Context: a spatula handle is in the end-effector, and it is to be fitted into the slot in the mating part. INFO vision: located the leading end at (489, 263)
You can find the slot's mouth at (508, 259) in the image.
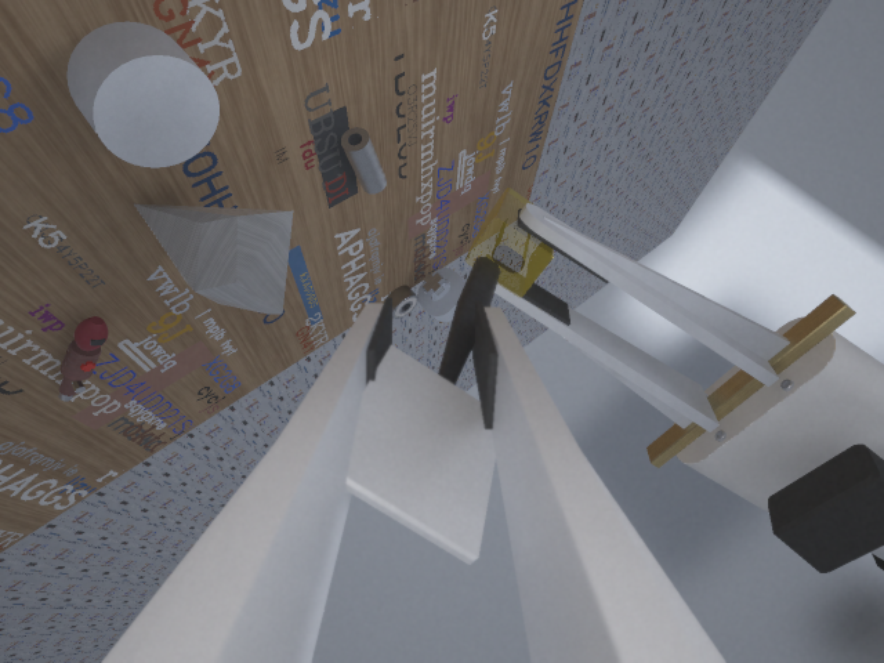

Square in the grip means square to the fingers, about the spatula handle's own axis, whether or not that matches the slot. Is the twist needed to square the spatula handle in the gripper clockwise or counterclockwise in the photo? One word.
counterclockwise
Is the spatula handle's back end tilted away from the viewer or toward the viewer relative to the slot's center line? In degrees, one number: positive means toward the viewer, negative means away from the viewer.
1.3
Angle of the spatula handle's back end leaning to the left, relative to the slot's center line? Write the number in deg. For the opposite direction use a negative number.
-0.1
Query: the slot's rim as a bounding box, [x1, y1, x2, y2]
[491, 245, 524, 273]
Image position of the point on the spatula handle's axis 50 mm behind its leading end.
(466, 325)
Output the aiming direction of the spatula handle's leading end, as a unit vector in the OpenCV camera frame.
[0.20, -0.46, 0.87]
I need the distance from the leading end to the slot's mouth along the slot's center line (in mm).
9 mm
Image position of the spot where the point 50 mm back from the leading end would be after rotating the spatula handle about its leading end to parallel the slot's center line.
(464, 328)
